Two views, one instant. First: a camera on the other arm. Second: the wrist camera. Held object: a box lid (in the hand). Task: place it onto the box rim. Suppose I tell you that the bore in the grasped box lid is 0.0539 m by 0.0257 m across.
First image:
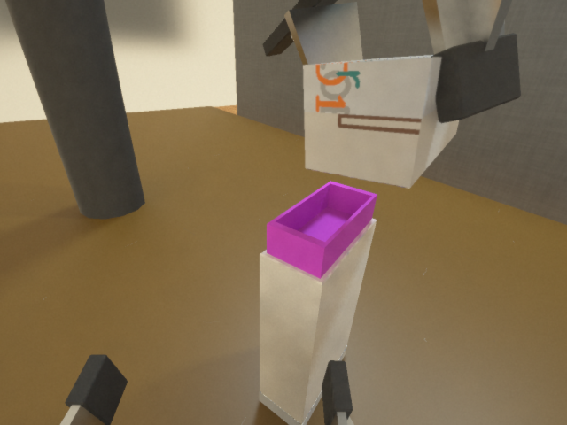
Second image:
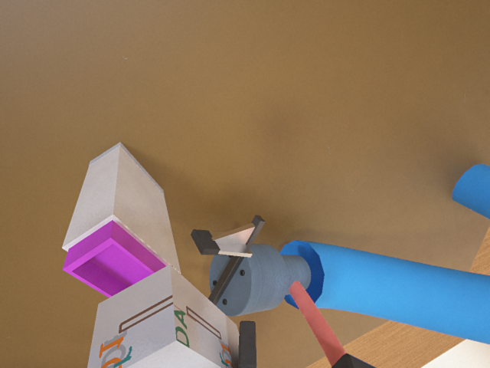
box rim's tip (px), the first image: [328, 207]
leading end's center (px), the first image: [390, 149]
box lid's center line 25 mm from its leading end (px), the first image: [401, 61]
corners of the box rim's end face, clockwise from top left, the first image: [266, 223], [330, 181], [377, 194], [324, 247]
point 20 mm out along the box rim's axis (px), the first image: [334, 161]
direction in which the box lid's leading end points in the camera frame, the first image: [0.06, 0.88, 0.47]
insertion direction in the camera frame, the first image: [-0.04, 0.87, 0.49]
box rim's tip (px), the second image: [128, 282]
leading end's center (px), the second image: [178, 315]
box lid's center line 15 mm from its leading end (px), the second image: [182, 354]
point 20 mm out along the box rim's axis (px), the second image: [128, 318]
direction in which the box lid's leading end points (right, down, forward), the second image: [-0.29, -0.54, 0.79]
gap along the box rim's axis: 30.0 mm
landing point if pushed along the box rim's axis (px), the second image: [169, 263]
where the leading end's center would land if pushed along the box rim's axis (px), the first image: [371, 228]
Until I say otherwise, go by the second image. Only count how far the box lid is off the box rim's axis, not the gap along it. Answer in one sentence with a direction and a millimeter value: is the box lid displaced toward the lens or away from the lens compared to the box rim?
It is displaced 7.7 mm toward the lens.
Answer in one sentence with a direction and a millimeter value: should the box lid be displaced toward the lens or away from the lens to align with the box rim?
It should be displaced 7.7 mm away from the lens.
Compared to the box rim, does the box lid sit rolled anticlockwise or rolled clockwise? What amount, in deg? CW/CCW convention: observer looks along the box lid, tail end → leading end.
clockwise, 2°
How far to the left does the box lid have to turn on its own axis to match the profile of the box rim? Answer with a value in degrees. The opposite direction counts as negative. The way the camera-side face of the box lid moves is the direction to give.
2
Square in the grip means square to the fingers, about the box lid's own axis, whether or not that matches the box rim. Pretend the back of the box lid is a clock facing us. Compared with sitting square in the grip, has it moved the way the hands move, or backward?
It has moved backward, 26°.
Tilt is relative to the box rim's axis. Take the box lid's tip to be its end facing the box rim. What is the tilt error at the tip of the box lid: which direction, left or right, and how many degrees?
Right, 3°
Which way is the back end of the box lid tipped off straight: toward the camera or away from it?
The back end is tipped away from the camera.
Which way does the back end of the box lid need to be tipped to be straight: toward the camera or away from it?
The back end needs to be tipped toward the camera.
